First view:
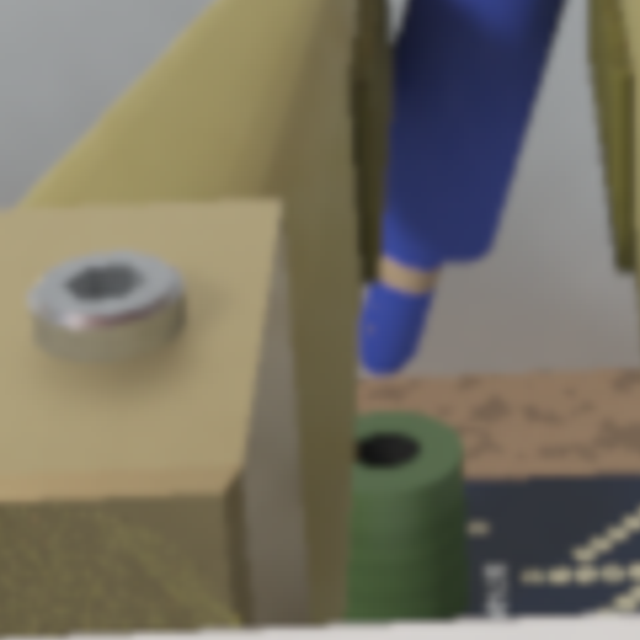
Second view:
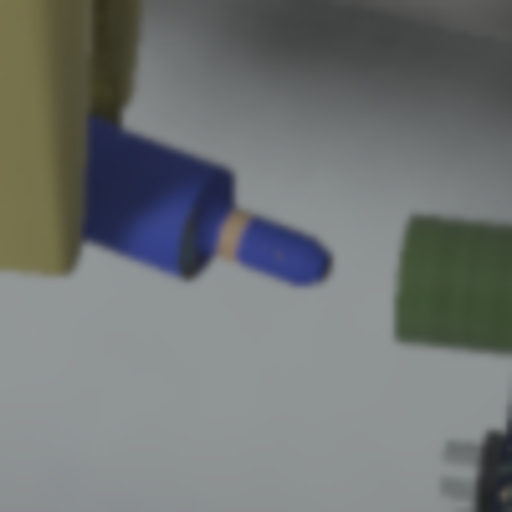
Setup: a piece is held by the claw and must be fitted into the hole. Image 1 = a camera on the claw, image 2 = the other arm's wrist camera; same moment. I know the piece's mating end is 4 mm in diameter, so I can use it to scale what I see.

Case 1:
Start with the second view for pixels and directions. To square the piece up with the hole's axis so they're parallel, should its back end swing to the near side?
yes
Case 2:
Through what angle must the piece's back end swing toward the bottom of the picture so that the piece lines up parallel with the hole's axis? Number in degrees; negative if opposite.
14
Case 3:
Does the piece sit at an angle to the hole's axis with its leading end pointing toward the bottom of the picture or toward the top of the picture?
down
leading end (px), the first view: [380, 366]
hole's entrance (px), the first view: [385, 450]
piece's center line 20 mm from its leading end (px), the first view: [461, 84]
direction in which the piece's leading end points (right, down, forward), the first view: [-0.26, 0.90, 0.34]
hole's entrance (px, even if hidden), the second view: [405, 278]
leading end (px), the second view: [326, 269]
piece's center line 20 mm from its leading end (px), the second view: [97, 182]
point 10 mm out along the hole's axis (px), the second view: [275, 263]
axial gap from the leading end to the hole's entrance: 6 mm
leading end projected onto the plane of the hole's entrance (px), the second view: [405, 278]
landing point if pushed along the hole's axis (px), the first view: [384, 450]
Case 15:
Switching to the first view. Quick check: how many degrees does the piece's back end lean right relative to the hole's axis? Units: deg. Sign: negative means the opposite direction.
17
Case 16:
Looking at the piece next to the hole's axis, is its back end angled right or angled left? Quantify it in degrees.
right, 17°
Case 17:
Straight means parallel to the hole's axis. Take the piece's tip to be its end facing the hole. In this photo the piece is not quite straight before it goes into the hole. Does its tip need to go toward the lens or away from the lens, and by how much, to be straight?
Toward the lens, 2°
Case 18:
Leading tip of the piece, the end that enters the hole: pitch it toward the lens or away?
Toward the lens
